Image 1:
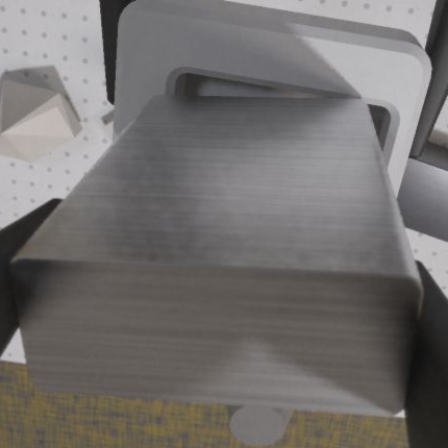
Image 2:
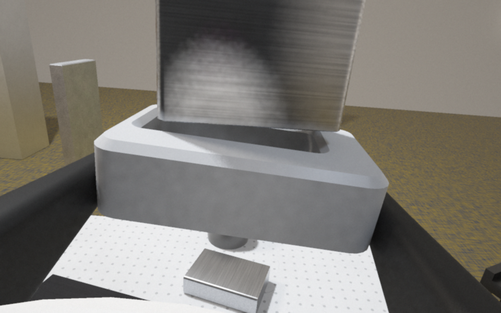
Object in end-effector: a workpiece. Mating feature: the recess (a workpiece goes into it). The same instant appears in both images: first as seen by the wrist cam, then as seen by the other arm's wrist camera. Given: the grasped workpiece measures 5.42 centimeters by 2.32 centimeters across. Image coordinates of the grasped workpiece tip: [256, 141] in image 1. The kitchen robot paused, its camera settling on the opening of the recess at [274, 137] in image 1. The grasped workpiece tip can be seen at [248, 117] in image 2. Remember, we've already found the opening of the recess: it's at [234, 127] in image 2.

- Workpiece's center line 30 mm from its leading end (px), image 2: [257, 15]
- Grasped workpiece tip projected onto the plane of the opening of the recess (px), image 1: [258, 137]
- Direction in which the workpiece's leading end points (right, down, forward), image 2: [-0.09, 0.93, 0.36]
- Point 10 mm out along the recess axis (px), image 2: [237, 96]

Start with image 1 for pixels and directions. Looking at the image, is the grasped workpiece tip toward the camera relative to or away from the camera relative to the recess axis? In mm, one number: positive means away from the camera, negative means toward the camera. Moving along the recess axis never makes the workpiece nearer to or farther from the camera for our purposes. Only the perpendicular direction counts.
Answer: 1.3

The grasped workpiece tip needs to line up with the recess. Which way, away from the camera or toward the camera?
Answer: Toward

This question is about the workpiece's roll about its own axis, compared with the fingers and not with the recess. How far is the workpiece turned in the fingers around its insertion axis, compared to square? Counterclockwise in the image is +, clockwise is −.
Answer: 8.1°
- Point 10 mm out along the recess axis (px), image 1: [271, 150]
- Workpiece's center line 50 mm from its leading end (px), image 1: [235, 230]

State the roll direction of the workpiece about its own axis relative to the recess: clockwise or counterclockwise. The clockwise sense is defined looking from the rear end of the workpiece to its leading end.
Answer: Counterclockwise

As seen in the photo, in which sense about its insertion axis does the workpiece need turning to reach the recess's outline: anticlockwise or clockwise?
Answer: clockwise
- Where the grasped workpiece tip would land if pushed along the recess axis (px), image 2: [247, 128]

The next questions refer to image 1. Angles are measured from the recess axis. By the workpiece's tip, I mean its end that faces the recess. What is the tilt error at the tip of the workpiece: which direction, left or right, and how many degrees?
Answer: Left, 2.2°
